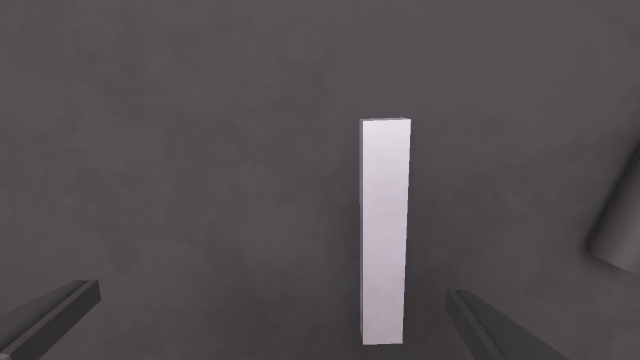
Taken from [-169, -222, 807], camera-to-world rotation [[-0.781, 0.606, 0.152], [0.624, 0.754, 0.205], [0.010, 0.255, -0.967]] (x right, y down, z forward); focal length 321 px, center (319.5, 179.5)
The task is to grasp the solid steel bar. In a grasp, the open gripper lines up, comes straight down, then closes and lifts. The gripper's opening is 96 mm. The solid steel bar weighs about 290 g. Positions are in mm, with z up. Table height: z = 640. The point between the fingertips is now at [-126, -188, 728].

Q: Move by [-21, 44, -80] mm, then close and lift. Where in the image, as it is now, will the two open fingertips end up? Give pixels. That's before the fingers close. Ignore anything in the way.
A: [286, 236] and [463, 241]

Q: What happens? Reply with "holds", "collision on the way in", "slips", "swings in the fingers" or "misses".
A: holds

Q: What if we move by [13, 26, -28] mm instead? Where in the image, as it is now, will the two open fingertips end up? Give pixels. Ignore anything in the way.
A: [176, 310] and [424, 316]
